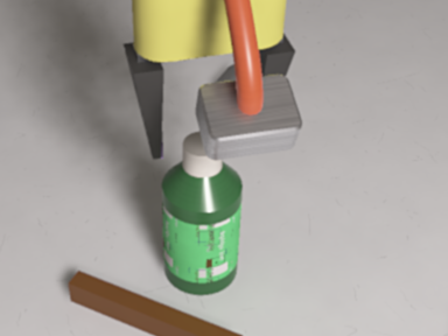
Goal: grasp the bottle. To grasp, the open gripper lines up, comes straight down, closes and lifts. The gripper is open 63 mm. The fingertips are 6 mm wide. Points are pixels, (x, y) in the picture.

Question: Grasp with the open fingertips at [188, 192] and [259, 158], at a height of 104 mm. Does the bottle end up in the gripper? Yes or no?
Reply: No
